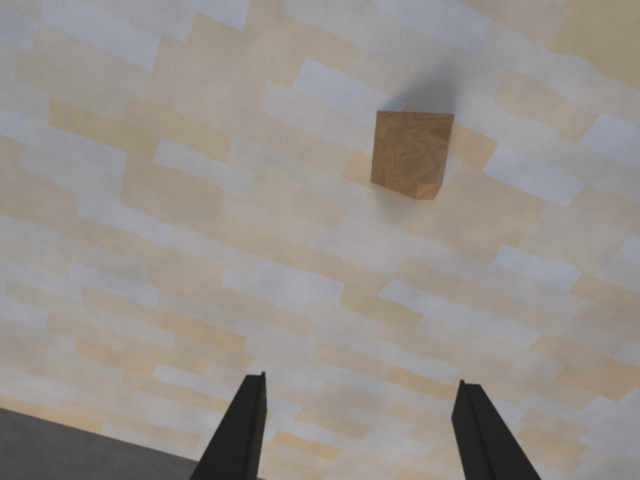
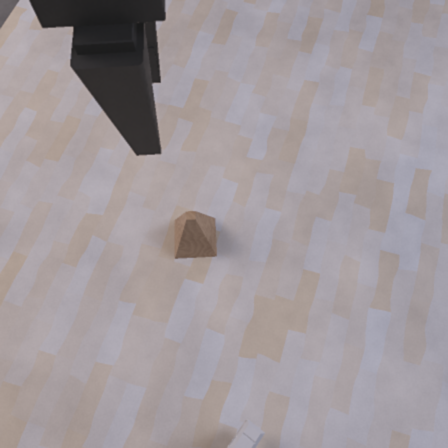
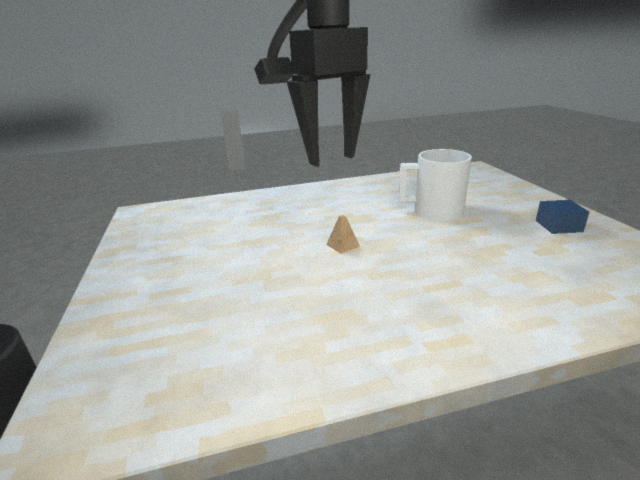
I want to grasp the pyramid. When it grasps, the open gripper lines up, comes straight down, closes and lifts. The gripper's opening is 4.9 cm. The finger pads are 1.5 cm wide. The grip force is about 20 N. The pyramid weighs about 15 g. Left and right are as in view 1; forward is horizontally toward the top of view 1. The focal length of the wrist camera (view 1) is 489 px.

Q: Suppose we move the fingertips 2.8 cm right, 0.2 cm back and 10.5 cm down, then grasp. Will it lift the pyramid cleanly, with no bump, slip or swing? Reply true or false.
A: false

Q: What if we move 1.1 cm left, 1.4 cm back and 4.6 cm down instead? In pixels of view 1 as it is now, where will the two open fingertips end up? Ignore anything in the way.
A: (253, 316) and (391, 322)

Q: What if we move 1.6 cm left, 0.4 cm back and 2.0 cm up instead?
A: (189, 469) and (401, 478)

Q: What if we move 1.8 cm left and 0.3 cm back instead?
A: (199, 397) and (384, 405)

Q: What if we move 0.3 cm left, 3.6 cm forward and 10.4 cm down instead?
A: (286, 127) and (408, 131)

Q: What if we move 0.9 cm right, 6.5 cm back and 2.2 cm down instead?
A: (309, 468) and (443, 474)

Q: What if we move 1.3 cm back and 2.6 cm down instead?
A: (279, 355) and (432, 362)

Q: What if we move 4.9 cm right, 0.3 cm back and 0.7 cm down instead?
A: (449, 380) and (630, 388)

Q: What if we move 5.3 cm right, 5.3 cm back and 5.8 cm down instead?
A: (418, 372) and (536, 377)
